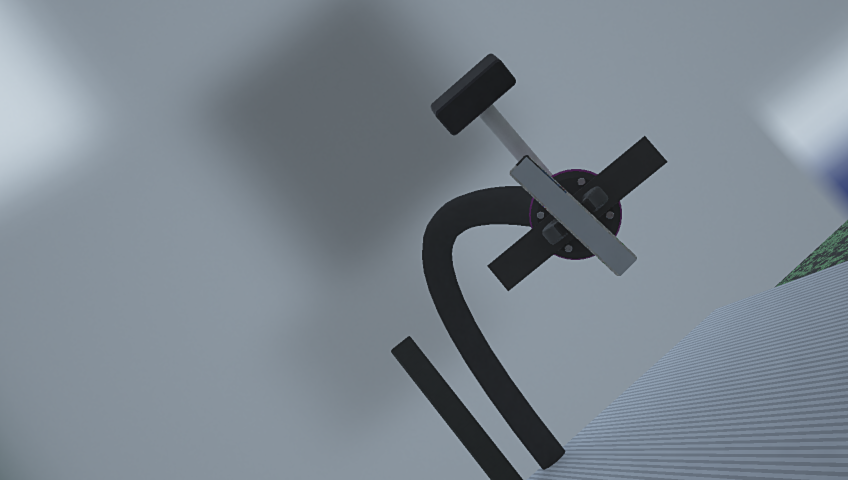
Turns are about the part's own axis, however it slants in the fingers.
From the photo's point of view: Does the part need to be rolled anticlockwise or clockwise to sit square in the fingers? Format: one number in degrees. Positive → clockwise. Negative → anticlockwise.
7
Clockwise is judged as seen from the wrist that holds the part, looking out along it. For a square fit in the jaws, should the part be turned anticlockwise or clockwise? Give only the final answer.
Anticlockwise
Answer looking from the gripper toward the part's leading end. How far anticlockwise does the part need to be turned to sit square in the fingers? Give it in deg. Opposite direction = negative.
7
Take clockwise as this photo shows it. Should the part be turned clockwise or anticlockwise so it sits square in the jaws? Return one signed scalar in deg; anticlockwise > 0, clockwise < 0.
-7
